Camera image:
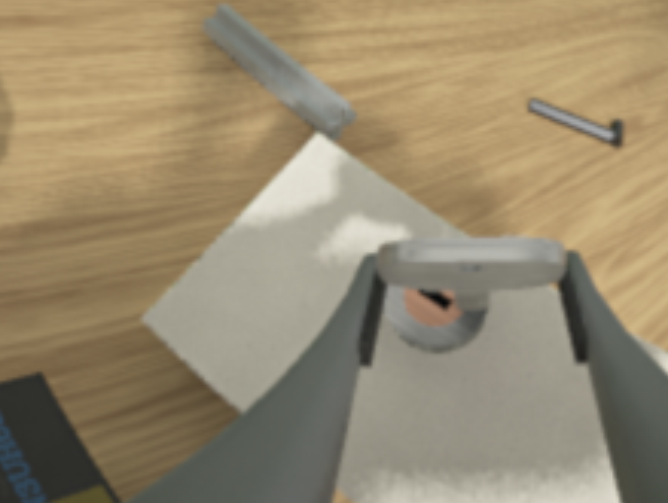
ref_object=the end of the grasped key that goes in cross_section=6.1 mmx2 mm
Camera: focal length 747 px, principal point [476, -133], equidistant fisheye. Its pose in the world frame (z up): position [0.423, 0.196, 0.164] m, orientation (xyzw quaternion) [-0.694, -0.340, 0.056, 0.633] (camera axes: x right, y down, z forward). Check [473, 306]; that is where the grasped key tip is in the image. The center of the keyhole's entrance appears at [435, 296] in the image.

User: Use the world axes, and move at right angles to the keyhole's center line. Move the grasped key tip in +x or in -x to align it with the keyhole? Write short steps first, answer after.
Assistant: Move right ≈ -7.2 mm, along [0.76, 0.54, 0.35]
Move down in the image ≈ -1.9 mm, along [0.64, -0.58, -0.50]
x: -7.2 × 0.76 + -1.9 × 0.64 = -6.7 mm
=> -x

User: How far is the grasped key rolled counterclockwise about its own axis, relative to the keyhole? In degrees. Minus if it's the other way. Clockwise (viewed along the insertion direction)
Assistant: +36

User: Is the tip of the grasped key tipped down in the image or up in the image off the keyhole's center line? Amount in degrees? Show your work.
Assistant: Tip at [473, 306]
50 mm back along its center line: [471, 257]
If it were straight, that would be at [473, 228]
The difference has a component of 28.4 px down in the image
At about 7.16 px/mm, that's 28.4 / 7.16 = 4.0 mm
Its tail end leans asin(4.0 / 50) = 5° that way, so its tip points up in the image
=> 5° up

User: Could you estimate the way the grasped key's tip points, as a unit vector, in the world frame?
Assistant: [-0.12, 0.65, -0.75]

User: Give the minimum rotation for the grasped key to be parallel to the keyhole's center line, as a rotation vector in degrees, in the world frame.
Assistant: [-4, -2, -1]

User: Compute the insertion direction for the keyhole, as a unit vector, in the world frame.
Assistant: [-0.07, 0.61, -0.79]

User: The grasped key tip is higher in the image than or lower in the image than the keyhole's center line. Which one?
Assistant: lower

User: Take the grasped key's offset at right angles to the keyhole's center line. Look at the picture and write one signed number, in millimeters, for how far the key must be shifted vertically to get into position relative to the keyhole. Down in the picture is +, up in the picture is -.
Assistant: -1.9 mm
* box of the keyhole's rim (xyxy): [417, 281, 453, 311]
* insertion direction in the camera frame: [0.00, 0.72, 0.70]
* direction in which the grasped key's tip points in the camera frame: [0.00, 0.66, 0.75]
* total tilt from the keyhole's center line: 5°
